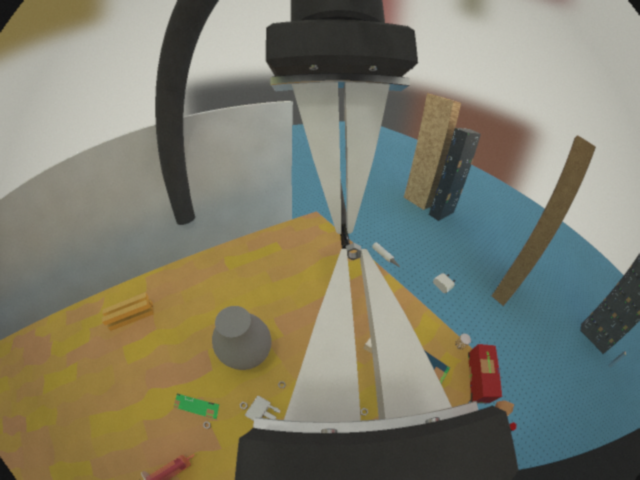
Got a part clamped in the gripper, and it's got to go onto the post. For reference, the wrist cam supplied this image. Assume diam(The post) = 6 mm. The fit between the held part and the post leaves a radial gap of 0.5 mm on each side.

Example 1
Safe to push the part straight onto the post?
Not yet. Move the part 4 mm left and 1 mm to the far side. Then push it straight on.
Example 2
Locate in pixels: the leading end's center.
(353, 249)
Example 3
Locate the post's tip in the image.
(346, 247)
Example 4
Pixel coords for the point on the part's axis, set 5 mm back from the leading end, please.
(353, 254)
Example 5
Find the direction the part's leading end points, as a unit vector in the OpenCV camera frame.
[0.00, -0.64, 0.77]
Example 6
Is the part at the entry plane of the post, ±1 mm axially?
No
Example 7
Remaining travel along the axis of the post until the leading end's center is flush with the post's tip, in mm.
3 mm
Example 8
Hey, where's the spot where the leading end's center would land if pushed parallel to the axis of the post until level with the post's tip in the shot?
(352, 246)
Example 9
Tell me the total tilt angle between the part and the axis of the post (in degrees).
2 deg
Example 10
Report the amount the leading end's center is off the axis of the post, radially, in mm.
5 mm
